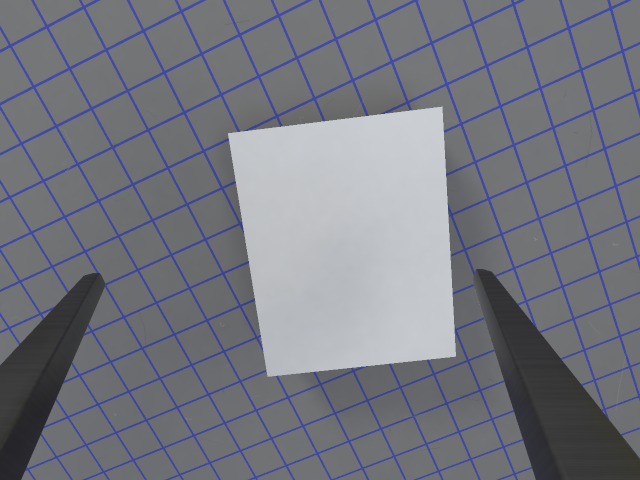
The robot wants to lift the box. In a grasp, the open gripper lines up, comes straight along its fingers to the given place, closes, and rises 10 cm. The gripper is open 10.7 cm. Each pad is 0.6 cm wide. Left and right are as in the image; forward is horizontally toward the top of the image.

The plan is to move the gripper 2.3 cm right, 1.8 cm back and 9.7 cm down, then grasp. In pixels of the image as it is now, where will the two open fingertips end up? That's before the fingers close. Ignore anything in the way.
[243, 254] and [451, 252]

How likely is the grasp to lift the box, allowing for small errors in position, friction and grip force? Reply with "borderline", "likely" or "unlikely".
likely

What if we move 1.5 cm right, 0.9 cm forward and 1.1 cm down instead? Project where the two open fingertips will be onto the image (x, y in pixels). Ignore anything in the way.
[166, 240] and [513, 237]

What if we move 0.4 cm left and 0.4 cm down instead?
[95, 274] and [455, 271]

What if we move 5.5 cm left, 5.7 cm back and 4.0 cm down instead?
[31, 379] and [293, 377]

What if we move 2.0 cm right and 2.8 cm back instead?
[179, 365] and [534, 362]

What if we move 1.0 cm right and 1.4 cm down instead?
[154, 264] and [489, 261]

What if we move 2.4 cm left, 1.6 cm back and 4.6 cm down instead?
[105, 280] and [371, 277]
